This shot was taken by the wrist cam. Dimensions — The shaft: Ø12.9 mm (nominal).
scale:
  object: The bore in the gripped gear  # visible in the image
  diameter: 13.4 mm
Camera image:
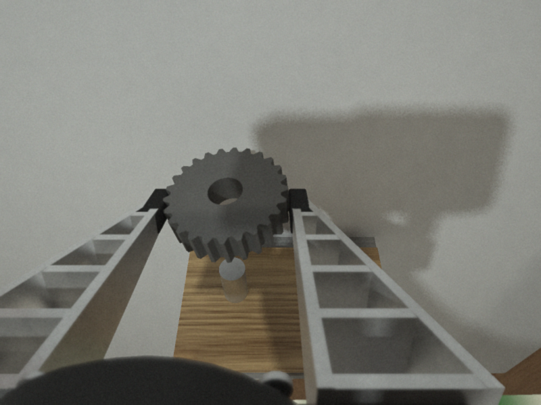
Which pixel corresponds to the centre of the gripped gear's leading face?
[231, 211]
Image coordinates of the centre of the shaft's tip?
[232, 268]
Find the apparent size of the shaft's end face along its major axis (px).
26
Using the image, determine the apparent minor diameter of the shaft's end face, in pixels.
23
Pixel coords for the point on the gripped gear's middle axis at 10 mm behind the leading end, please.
[226, 195]
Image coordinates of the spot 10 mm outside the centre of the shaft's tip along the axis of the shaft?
[230, 258]
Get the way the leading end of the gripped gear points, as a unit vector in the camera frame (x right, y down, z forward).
[0.11, 0.62, 0.78]
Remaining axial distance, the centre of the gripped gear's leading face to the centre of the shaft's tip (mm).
44.7 mm
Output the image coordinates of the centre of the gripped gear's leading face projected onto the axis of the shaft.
[222, 213]
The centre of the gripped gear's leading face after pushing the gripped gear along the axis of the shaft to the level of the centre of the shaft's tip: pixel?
[239, 266]
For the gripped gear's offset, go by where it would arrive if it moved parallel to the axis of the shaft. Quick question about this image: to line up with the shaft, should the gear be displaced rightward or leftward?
It should be displaced leftward.
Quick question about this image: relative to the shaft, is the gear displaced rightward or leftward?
It's displaced rightward.
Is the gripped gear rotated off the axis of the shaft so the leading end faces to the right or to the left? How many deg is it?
6° right
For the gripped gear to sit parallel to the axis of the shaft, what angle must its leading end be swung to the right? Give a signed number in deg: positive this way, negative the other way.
-6
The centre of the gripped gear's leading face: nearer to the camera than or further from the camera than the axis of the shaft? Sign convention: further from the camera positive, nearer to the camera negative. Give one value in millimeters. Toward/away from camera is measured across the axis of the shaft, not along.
0.3
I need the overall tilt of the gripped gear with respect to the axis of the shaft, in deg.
6
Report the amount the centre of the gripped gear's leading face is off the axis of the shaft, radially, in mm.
3.6
